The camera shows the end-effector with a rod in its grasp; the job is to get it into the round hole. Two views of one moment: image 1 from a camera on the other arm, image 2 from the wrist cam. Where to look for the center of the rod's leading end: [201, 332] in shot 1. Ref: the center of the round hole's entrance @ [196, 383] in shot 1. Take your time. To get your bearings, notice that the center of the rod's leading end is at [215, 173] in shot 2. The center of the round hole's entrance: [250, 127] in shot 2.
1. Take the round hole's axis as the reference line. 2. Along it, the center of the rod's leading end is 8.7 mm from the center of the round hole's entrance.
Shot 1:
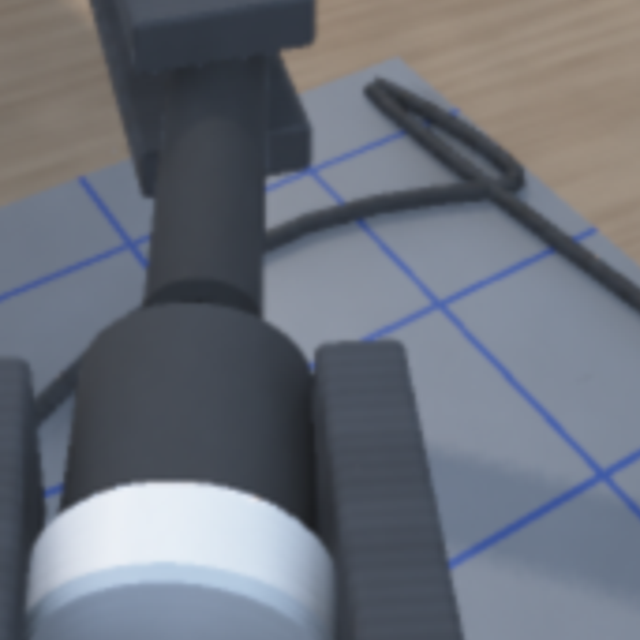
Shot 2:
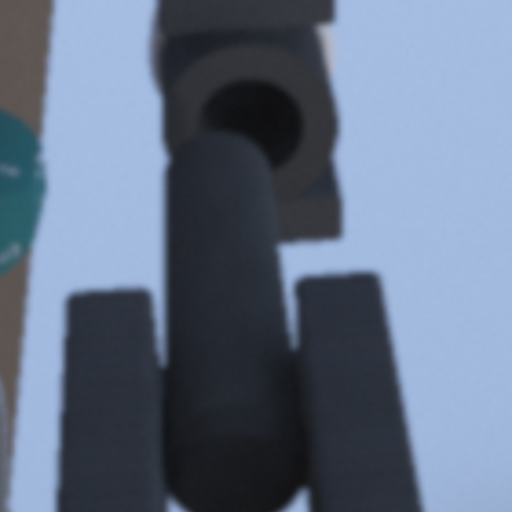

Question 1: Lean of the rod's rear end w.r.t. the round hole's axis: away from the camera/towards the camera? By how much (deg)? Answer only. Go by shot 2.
0°
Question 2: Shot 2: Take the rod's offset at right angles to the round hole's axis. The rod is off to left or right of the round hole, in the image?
Left
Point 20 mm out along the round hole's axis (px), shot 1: [208, 208]
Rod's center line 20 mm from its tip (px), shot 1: [211, 174]
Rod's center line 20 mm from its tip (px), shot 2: [223, 290]
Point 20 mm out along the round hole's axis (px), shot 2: [262, 230]
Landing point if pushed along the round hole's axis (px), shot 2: [213, 131]
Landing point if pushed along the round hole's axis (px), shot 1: [195, 414]
